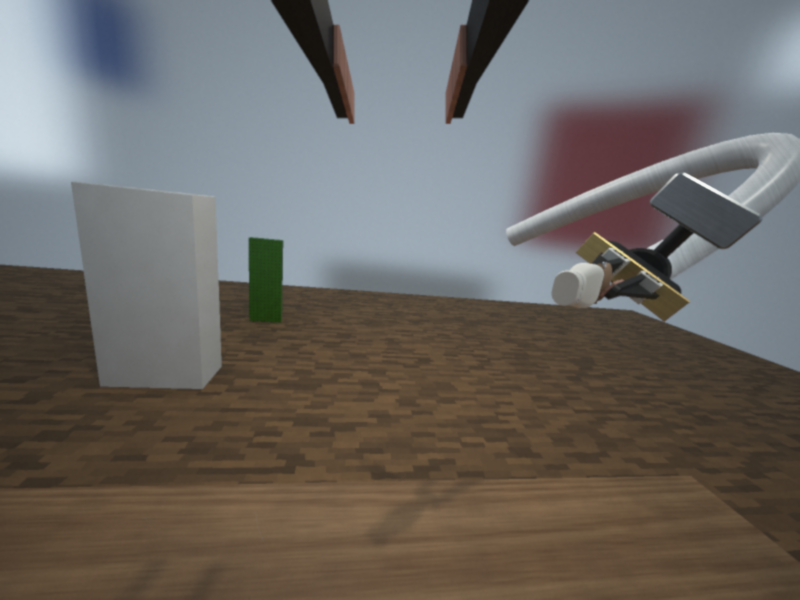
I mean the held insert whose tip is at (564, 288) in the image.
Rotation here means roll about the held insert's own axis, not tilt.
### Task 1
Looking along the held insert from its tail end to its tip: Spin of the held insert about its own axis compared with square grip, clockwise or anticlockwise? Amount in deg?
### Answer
Clockwise, 29.5°
